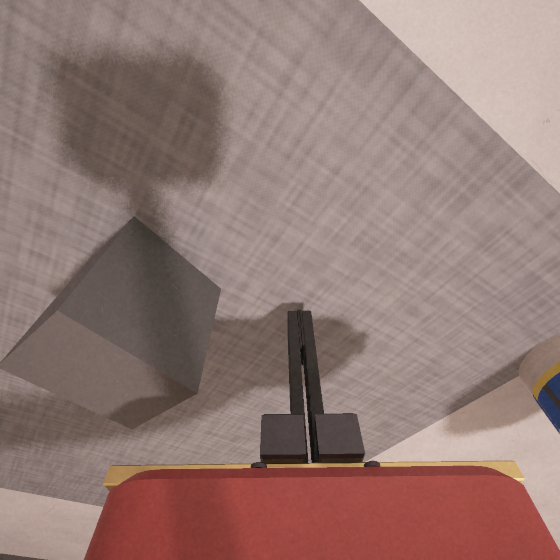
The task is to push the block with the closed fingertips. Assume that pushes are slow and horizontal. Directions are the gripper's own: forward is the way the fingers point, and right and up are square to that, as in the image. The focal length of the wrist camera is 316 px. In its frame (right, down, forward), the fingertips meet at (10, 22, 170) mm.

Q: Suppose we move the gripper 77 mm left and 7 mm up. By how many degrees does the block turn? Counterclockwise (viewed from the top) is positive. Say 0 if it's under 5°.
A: -23

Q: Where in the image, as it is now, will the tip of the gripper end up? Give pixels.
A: (153, 312)

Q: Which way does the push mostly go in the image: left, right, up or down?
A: left
